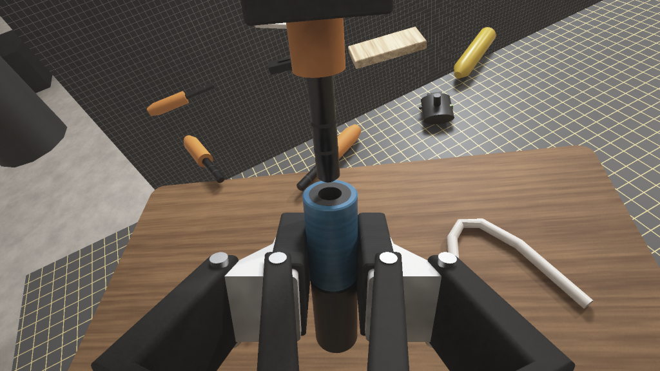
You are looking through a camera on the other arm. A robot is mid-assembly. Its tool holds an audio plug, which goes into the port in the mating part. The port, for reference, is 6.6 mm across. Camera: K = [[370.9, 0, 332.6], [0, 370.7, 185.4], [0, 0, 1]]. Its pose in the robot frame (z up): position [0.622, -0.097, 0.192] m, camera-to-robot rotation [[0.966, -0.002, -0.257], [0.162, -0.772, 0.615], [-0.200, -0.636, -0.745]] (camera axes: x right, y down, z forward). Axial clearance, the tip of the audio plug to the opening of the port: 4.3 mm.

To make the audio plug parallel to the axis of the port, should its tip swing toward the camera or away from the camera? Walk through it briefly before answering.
If it were straight, the audio plug would be seen about 58° from end-on
It's seen about 57° from end-on
Its rear end leans 58 - 57 = 1° toward the camera, so its tip points away from the camera
Final answer: toward
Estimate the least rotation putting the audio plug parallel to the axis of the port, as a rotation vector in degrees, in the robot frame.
[-2, 2, 0]
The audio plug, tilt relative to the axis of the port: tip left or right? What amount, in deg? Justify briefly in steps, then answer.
Tip at [328, 178]
30 mm back along its center line: [318, 68]
If it were straight, that would be at [323, 67]
The difference has a component of 4.5 px left
At about 4.34 px/mm, that's 4.5 / 4.34 = 1.0 mm
Its rear end leans asin(1.0 / 30) = 2° that way, so its tip points right
Final answer: right, 2°
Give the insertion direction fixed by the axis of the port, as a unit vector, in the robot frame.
[-0.11, -0.31, -0.95]
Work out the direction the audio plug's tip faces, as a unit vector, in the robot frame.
[-0.08, -0.28, -0.96]
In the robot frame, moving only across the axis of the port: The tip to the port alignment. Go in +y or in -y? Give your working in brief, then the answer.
Move right ≈ 0.1 mm, along [0.96, 0.20, -0.18]
Move away from the camera ≈ -1.3 mm, along [-0.25, 0.93, -0.27]
y: 0.1 × 0.2 + -1.3 × 0.93 = -1.2 mm
Final answer: -y
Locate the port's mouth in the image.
[329, 193]
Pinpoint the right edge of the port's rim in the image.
[341, 193]
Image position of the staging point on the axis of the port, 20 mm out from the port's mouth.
[326, 127]
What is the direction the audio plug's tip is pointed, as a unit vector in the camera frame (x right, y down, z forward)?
[0.07, 0.82, 0.57]
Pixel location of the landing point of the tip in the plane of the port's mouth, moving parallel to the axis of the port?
[329, 191]
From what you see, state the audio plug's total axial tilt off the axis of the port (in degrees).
2°
